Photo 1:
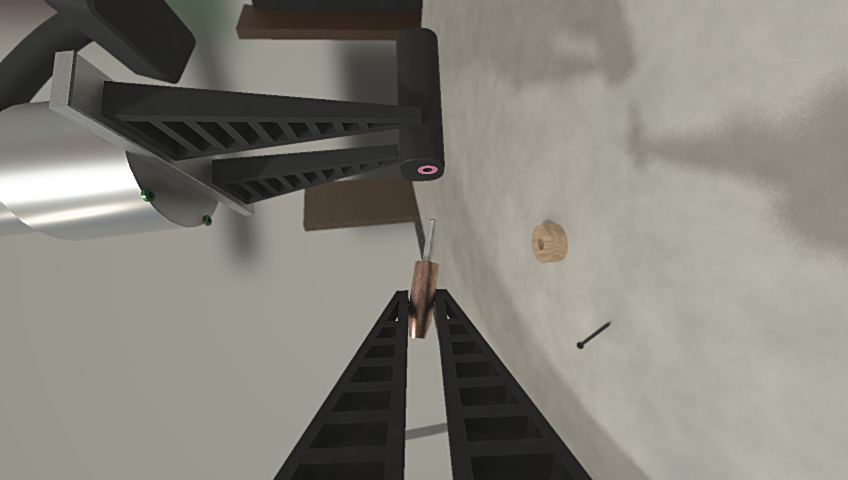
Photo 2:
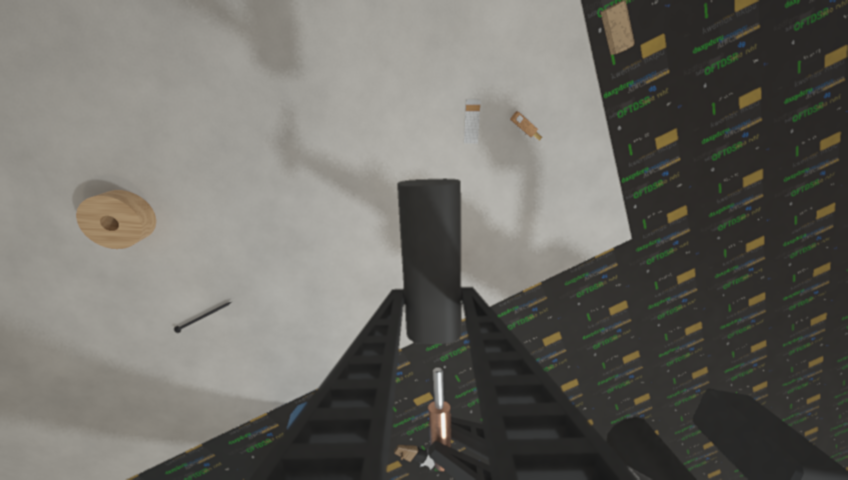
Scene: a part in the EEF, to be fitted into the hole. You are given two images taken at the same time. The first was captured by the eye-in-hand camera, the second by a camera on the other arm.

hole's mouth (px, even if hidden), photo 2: [436, 327]
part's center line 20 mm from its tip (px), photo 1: [426, 268]
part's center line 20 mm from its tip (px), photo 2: [439, 411]

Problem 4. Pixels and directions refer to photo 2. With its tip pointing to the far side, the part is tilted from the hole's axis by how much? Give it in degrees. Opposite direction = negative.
10
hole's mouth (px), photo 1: [427, 169]
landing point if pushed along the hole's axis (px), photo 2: [436, 326]
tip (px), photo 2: [437, 369]
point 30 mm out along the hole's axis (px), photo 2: [438, 386]
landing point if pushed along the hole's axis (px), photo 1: [431, 169]
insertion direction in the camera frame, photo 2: [-0.04, -0.95, -0.29]

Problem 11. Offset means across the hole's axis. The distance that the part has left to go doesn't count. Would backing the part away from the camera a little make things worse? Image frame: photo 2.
Yes

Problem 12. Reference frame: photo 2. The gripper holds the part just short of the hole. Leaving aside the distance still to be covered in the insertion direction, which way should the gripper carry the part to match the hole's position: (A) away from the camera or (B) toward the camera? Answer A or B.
B
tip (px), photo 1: [433, 220]
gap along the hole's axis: 22 mm
